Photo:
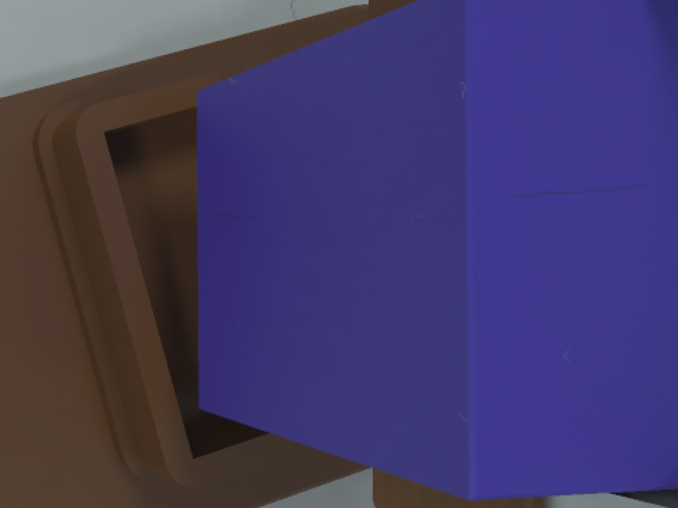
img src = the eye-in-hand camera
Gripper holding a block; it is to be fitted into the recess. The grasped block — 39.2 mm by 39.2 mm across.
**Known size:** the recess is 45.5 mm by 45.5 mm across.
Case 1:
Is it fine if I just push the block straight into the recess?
Not yet. Turn the block 16° anticlockwise, as seen from its rear end. Then slide it straight in.
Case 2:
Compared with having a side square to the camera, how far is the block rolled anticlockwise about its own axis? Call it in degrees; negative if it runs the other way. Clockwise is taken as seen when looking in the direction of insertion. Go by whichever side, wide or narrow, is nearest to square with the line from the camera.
-1
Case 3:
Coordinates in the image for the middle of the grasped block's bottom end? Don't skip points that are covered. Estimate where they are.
(341, 249)
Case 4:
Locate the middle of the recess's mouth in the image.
(299, 250)
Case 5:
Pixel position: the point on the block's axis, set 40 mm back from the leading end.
(593, 242)
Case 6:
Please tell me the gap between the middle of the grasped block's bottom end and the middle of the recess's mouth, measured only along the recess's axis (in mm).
10.3 mm
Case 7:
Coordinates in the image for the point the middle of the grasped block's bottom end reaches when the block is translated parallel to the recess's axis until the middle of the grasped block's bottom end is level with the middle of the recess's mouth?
(299, 250)
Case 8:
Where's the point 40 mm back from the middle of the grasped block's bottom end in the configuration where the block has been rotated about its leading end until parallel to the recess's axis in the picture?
(593, 242)
